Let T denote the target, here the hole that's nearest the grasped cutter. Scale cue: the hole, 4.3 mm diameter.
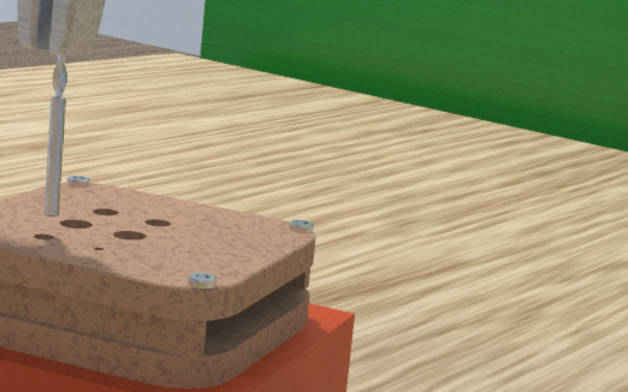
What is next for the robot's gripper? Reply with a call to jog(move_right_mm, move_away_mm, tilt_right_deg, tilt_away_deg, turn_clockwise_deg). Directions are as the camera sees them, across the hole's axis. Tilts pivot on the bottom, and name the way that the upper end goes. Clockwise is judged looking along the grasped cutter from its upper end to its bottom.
jog(-1.3, -1.3, 1, -9, 0)
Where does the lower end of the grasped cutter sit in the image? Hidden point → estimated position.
(51, 216)
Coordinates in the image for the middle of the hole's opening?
(43, 236)
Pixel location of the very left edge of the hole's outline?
(33, 236)
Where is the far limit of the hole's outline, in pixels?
(43, 234)
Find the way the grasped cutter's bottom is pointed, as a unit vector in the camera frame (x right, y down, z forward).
[-0.07, 1.00, 0.02]
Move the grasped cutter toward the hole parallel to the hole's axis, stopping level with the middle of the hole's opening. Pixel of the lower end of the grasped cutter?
(49, 235)
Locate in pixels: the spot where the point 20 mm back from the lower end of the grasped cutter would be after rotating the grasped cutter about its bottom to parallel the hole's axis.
(57, 125)
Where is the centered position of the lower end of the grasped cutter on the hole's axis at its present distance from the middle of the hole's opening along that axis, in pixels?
(45, 217)
